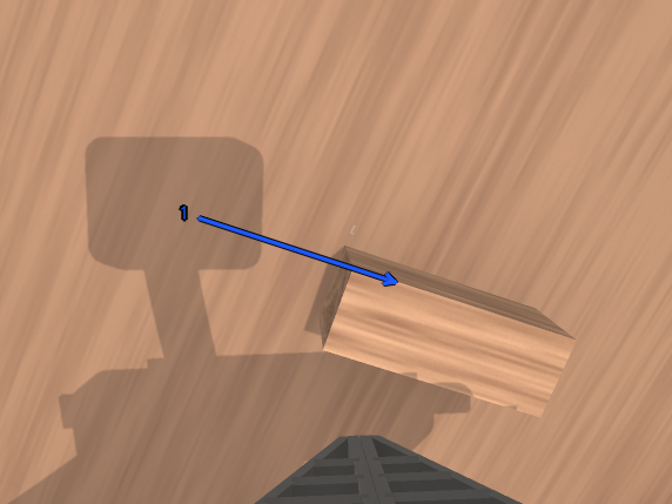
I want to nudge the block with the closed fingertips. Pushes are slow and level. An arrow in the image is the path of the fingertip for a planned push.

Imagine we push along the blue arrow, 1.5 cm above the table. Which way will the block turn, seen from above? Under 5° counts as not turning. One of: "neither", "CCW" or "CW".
CW
